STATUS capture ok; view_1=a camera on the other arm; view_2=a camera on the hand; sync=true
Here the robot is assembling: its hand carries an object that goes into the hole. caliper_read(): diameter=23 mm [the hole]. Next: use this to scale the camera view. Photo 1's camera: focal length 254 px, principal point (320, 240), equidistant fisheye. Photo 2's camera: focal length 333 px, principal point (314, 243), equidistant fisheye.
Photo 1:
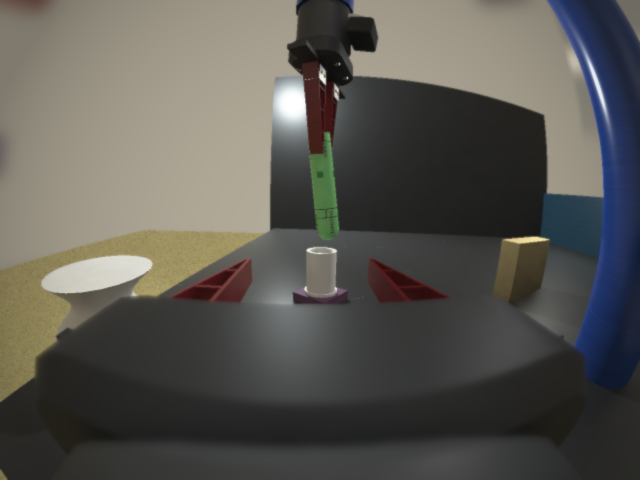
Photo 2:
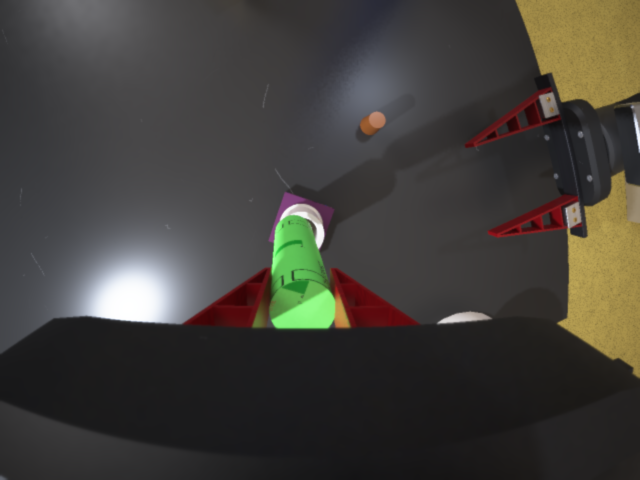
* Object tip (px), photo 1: (328, 239)
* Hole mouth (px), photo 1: (321, 250)
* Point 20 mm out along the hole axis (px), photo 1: (322, 231)
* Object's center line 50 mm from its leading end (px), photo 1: (324, 190)
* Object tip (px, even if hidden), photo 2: (293, 228)
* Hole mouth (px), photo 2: (301, 234)
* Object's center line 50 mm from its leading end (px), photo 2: (296, 254)
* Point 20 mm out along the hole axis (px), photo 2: (301, 239)
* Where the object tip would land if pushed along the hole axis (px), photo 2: (293, 226)
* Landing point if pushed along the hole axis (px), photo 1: (328, 249)

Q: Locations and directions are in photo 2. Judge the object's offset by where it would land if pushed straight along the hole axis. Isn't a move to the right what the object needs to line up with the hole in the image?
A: Yes

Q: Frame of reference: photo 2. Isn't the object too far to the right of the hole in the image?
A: No

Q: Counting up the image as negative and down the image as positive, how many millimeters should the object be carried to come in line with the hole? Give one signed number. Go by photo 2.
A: +6 mm

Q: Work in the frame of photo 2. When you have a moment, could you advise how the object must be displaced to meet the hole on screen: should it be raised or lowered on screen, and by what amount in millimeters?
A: Lowered, 6 mm

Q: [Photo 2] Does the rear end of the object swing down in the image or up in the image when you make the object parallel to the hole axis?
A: Up

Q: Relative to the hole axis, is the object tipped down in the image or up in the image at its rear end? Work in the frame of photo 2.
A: Down

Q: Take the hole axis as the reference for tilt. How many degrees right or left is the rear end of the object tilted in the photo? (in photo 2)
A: 3° right.

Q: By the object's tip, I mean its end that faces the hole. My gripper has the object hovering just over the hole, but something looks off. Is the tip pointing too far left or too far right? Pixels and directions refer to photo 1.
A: Too far right.

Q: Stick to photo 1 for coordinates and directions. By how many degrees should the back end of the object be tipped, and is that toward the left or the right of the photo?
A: 7°, toward the right.
